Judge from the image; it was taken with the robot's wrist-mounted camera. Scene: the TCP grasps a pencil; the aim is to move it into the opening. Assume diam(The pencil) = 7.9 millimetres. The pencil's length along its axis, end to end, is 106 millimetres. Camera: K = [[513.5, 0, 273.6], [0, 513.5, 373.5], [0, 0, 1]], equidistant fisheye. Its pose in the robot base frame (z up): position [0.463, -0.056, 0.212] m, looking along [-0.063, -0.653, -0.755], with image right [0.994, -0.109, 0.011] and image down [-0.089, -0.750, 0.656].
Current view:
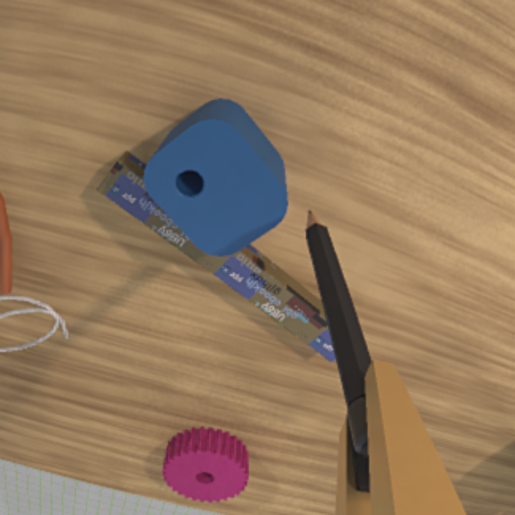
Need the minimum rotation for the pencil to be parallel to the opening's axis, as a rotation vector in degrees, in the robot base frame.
[-1, -3, 0]

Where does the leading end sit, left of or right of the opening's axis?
right

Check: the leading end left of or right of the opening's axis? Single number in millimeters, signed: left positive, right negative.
-42.3

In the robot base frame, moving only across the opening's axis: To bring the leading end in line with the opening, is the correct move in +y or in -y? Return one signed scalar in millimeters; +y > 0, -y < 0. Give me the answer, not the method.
13.0

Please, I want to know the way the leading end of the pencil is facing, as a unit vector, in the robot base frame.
[-0.05, 0.01, -1.00]

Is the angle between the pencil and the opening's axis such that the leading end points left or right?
left

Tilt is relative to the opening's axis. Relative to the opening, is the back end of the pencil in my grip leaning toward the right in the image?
Yes

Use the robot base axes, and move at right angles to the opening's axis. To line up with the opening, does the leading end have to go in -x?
yes

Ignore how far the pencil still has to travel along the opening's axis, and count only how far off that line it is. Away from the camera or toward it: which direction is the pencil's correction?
Toward the camera.

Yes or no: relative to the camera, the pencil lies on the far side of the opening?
Yes

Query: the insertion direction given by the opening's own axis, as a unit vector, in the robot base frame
[0.00, 0.00, -1.00]
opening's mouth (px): (189, 183)
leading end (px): (309, 211)
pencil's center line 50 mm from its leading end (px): (332, 285)
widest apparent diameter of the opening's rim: 28 px
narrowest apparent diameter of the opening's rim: 26 px
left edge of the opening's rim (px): (175, 183)
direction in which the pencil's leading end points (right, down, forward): [-0.06, -0.66, 0.75]
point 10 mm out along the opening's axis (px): (185, 194)
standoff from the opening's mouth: 6.4 mm
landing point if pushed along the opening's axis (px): (308, 204)
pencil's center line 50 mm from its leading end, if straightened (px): (322, 285)
